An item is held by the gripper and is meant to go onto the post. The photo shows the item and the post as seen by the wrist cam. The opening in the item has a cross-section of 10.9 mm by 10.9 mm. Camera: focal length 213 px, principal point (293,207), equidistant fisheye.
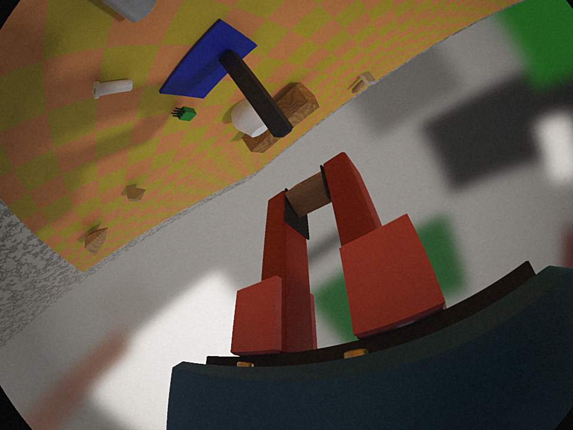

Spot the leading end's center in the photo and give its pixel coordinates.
(306,179)
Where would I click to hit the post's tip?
(285,134)
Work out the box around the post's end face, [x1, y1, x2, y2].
[279, 131, 291, 137]
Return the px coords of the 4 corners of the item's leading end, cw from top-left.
(283,193), (296,184), (327,167), (320,173)
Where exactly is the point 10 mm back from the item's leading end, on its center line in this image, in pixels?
(315,195)
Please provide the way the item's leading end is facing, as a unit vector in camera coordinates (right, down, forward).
[-0.50, -0.86, -0.13]
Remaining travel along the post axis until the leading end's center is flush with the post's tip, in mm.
26.6 mm
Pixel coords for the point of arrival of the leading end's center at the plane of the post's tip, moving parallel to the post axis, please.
(279,139)
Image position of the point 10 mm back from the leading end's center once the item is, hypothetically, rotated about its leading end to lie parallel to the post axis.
(316,195)
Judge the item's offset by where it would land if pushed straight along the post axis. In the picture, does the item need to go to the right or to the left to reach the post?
It needs to go to the right.
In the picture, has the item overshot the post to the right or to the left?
It has overshot to the left.
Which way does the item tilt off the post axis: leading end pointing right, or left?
right
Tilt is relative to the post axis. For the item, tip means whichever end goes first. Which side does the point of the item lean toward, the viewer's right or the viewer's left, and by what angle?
The viewer's right, 4°
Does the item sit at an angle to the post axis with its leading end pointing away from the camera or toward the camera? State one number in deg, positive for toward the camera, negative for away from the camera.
1
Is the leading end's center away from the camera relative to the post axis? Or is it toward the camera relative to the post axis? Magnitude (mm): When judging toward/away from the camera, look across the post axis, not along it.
Can't tell exactly from this view: somewhere between 2.0 mm toward and 10.0 mm away. I'd look again from closer, or from another side.
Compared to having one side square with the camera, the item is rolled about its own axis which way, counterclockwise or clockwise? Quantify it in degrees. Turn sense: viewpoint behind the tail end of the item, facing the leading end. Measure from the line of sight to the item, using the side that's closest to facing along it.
18 degrees counterclockwise
